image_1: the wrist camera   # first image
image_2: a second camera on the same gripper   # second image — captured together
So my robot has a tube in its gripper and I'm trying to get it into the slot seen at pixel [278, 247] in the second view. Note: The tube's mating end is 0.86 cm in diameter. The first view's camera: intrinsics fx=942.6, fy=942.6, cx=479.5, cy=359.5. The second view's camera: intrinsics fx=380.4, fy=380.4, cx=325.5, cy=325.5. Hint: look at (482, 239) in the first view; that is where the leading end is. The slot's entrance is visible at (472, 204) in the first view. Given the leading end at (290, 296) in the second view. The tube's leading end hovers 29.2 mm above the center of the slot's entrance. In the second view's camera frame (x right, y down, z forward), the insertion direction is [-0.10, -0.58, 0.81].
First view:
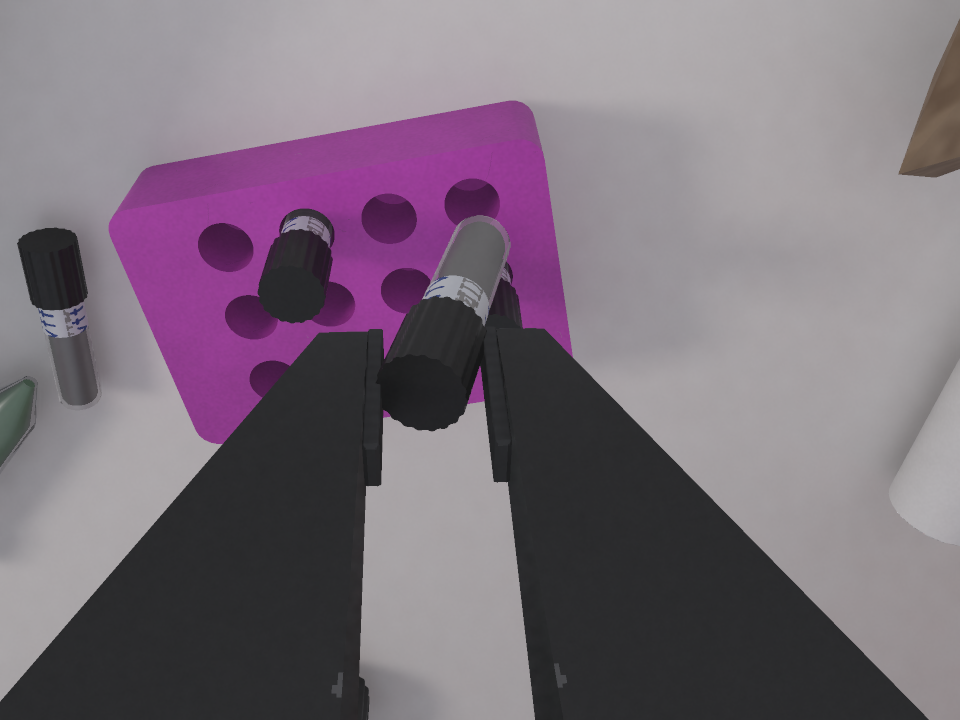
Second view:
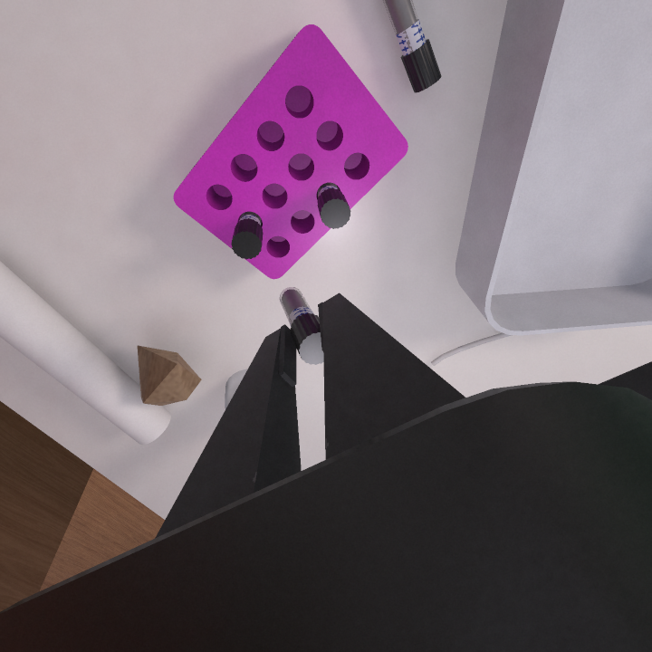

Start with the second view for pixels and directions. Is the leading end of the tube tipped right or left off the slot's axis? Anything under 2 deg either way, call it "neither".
left
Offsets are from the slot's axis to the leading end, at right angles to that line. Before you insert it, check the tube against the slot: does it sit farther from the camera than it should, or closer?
Farther
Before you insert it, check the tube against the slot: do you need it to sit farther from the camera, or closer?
Closer
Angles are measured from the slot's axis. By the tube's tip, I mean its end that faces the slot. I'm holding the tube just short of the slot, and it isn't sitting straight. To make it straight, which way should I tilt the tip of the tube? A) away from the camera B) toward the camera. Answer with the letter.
B
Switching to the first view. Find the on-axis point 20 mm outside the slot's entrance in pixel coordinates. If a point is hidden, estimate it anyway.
(476, 258)
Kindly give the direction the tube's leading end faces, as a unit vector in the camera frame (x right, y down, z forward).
[0.18, -0.56, 0.81]
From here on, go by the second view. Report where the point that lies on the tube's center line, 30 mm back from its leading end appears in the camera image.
(310, 334)
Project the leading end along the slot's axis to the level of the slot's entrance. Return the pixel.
(288, 261)
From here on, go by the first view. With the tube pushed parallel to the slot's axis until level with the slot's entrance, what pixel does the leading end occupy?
(475, 161)
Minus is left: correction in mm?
-1 mm
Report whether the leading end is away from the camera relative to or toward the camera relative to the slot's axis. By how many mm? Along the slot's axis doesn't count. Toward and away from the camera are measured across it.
toward, 8 mm
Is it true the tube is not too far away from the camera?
Yes
